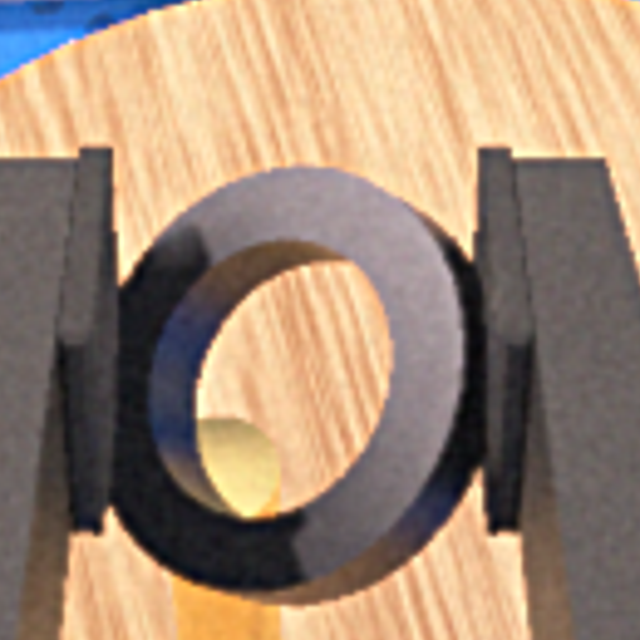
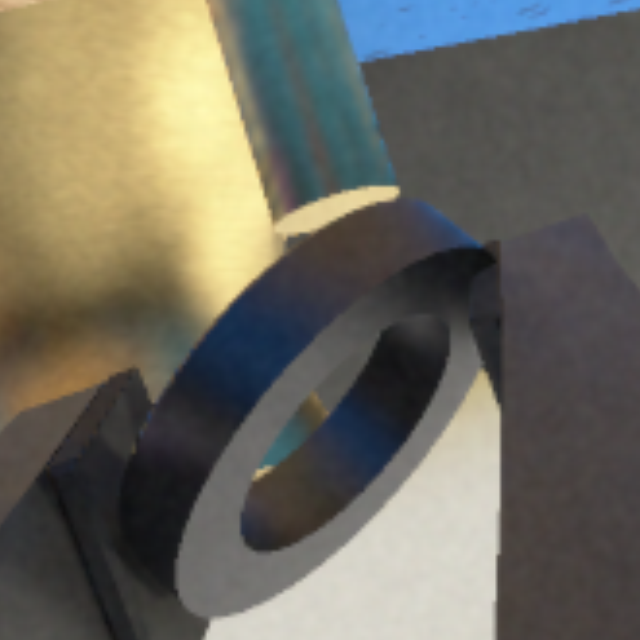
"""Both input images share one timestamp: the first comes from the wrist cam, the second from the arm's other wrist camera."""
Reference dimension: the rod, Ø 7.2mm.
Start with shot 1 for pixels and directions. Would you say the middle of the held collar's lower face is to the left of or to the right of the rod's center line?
right
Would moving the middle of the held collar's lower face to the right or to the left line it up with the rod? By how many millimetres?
left, 5.4 mm
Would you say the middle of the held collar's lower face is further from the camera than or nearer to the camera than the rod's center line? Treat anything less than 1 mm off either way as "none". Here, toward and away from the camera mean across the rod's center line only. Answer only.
none
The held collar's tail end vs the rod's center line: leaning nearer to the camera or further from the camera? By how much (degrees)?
nearer, 11°
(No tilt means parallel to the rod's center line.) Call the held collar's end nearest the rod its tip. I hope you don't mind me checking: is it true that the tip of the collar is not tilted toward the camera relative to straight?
Yes
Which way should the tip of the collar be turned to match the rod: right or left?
Left
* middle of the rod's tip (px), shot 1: (218, 469)
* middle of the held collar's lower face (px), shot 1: (311, 395)
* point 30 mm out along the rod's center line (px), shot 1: (202, 201)
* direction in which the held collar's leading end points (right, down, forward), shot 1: [0.53, 0.36, 0.77]
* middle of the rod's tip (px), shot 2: (337, 210)
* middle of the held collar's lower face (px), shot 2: (288, 380)
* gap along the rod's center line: 7.8 mm
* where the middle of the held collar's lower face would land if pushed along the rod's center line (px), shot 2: (248, 245)
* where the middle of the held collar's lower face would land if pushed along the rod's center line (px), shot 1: (310, 455)
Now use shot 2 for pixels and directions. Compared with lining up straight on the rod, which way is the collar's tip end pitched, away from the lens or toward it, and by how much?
Away from the lens, 17°
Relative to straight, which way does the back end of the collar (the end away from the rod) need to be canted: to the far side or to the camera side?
Far side
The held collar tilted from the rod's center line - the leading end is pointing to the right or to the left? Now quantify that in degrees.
left, 29°
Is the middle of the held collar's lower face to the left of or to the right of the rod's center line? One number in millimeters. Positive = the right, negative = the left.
-5.2
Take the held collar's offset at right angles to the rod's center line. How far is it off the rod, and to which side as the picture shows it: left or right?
5.2 mm to the left
